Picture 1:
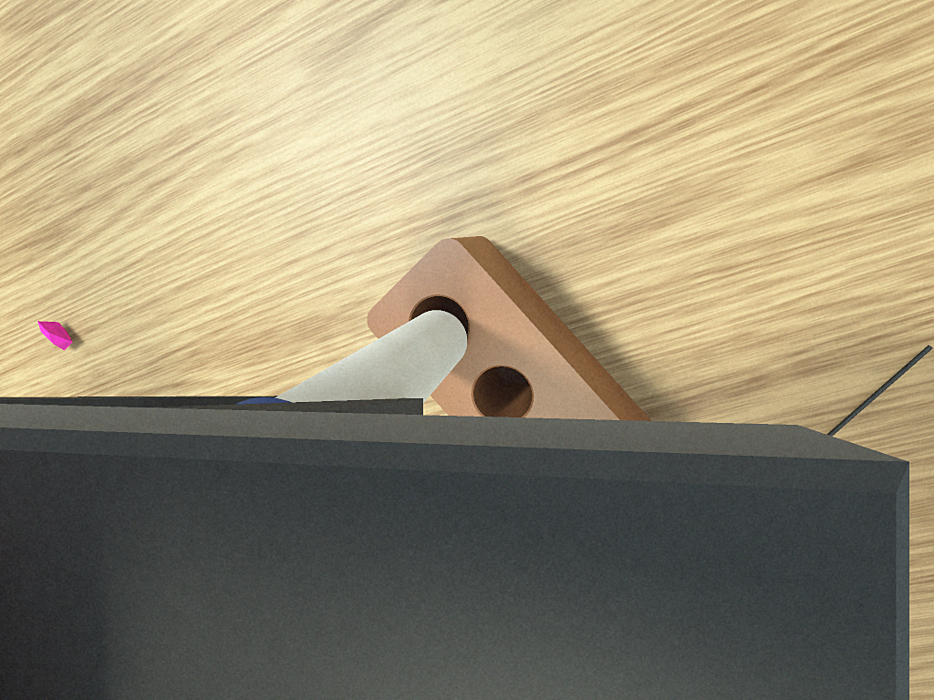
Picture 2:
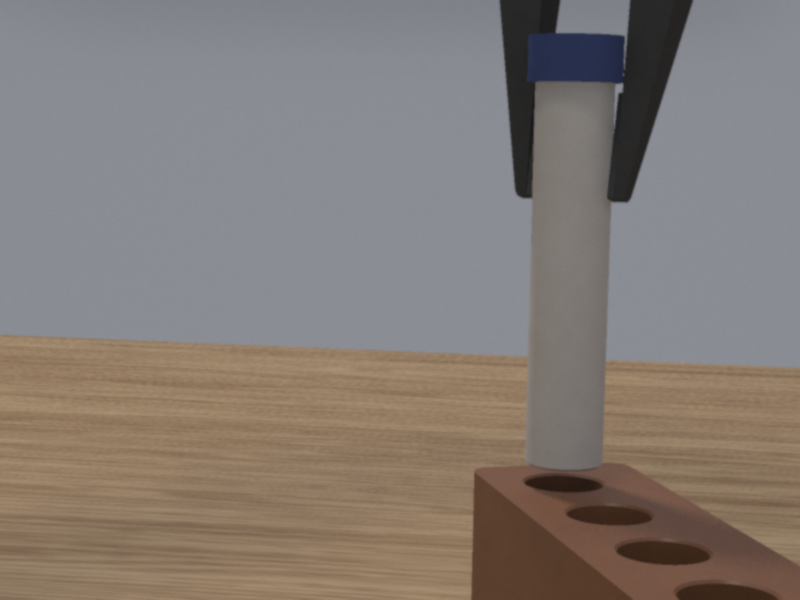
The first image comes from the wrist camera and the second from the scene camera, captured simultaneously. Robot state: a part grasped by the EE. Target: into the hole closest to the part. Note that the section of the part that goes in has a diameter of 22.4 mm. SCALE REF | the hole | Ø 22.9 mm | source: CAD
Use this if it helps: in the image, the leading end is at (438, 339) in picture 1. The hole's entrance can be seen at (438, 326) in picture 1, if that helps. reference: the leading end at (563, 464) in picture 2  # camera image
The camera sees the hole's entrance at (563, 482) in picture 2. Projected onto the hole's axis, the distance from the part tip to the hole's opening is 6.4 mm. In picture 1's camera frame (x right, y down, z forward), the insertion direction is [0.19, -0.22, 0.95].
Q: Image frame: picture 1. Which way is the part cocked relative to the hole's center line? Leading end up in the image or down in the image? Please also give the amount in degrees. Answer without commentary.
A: 0°
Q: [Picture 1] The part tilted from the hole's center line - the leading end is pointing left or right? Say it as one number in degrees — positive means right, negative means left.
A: 0
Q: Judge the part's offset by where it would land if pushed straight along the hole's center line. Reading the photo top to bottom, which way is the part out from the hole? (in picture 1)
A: Toward the bottom
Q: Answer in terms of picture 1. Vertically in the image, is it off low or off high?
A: Low
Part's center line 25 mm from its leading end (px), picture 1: (419, 355)
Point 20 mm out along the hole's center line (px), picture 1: (424, 336)
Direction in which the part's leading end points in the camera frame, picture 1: [0.19, -0.22, 0.95]
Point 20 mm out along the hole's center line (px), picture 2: (565, 415)
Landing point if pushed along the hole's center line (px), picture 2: (562, 485)
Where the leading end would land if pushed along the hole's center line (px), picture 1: (442, 336)
